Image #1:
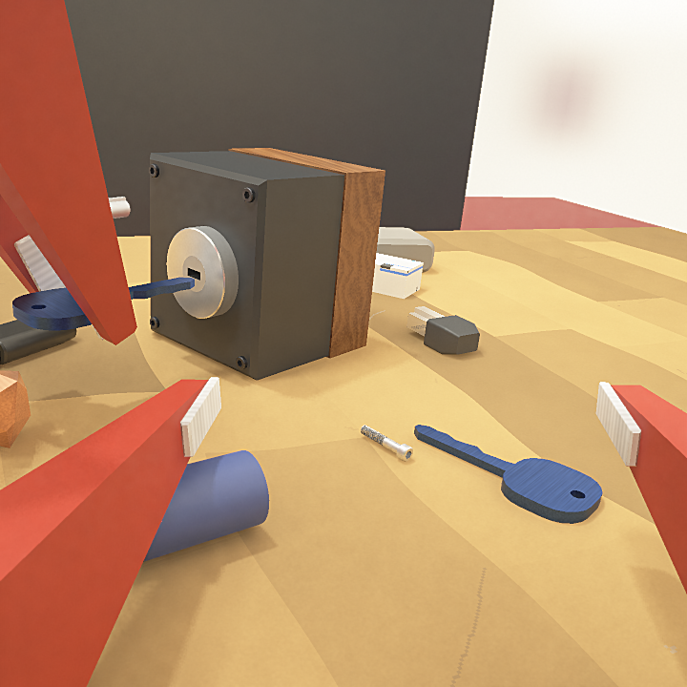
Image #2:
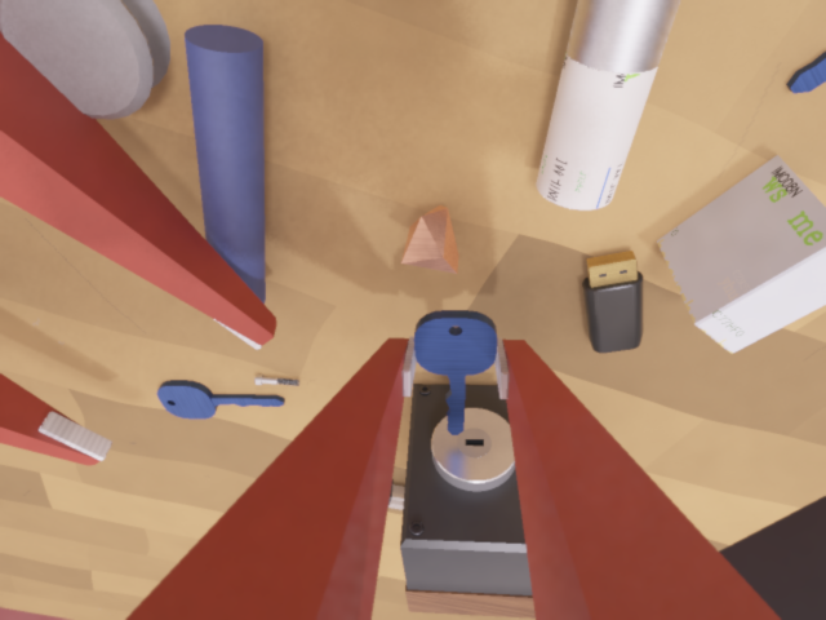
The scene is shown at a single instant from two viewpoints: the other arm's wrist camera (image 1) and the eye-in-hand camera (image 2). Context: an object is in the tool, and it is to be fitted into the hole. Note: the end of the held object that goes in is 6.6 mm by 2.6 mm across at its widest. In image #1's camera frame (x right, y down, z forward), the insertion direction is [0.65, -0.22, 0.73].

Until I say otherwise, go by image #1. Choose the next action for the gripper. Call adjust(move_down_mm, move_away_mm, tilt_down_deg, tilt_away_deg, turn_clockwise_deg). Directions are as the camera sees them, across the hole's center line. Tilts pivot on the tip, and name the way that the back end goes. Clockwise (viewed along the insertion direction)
adjust(-2.6, 6.8, -1, -1, 0)
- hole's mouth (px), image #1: [194, 273]
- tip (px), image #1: [192, 281]
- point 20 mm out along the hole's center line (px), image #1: [144, 282]
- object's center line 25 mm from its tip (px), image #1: [127, 295]
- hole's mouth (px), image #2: [474, 442]
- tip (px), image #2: [454, 432]
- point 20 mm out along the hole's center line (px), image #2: [475, 409]
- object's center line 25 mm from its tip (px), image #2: [455, 387]
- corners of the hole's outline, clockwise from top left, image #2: [465, 438], [483, 439], [484, 446], [465, 445]
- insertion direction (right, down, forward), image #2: [0.06, 0.73, 0.68]
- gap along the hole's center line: 6.3 mm
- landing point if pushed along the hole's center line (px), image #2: [454, 442]
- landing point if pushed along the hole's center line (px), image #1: [207, 279]
